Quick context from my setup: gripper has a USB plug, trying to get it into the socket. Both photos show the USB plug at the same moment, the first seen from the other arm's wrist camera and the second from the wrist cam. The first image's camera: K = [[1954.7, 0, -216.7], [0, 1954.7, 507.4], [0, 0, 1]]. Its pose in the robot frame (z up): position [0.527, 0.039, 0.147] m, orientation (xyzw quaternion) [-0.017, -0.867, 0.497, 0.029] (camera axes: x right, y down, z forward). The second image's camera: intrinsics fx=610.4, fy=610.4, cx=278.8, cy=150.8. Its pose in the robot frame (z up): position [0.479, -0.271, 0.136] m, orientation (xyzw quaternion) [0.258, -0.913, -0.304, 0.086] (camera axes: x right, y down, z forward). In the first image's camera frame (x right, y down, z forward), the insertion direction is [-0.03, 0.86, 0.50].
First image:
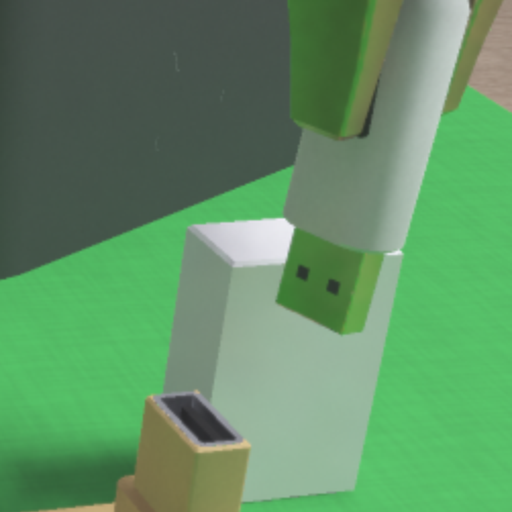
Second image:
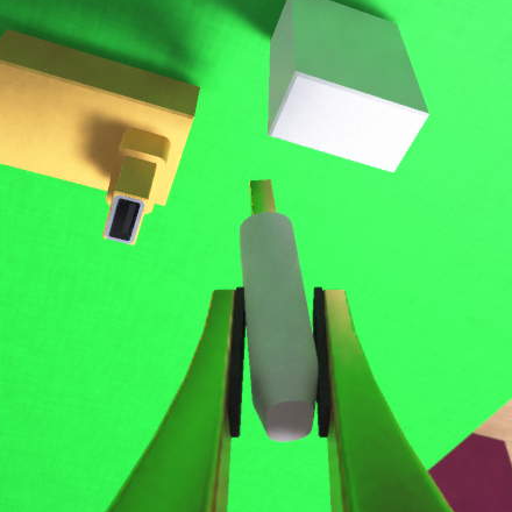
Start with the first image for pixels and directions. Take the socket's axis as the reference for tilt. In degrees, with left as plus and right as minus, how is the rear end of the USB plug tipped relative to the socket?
-4°
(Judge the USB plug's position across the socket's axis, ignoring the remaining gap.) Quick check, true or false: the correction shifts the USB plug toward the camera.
True
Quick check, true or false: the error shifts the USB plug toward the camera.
False
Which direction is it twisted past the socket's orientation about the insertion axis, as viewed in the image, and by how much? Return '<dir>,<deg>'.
counterclockwise,20
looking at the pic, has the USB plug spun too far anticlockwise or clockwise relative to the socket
anticlockwise
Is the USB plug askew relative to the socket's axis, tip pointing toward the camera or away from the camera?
Toward
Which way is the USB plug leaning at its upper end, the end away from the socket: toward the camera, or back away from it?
Back away from it
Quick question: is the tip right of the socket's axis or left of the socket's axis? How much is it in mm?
12.8 mm right
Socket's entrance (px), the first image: (197, 418)
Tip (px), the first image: (318, 317)
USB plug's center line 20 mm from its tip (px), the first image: (356, 174)
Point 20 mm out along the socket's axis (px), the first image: (221, 269)
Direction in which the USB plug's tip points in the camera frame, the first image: [-0.13, 0.89, 0.45]
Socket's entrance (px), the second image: (124, 220)
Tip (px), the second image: (260, 201)
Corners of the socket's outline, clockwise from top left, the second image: (118, 197), (140, 203), (129, 241), (108, 236)
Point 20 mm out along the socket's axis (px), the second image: (103, 290)
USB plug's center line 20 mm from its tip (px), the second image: (270, 272)
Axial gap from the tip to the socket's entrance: 3.2 mm
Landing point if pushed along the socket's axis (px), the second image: (261, 191)
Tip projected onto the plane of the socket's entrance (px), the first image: (314, 339)
